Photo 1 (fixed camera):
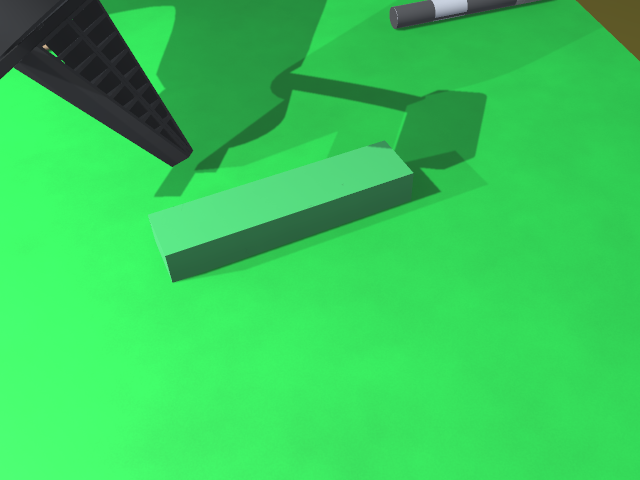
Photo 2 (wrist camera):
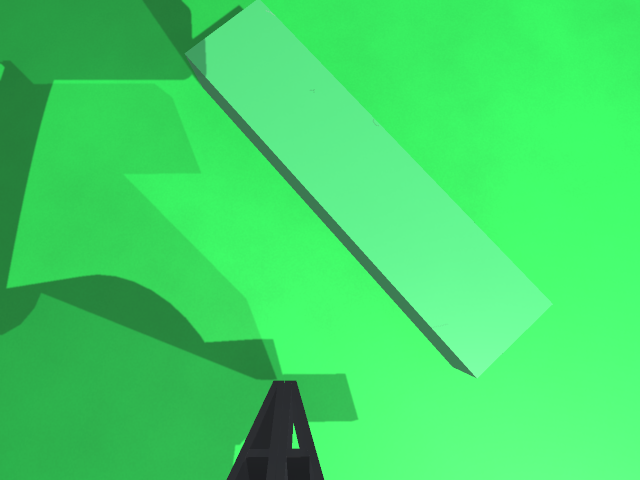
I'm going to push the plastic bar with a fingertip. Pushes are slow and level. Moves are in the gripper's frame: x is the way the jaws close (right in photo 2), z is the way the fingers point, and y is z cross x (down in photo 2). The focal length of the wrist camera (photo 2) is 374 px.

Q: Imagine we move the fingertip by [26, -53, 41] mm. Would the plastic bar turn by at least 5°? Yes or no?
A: Yes
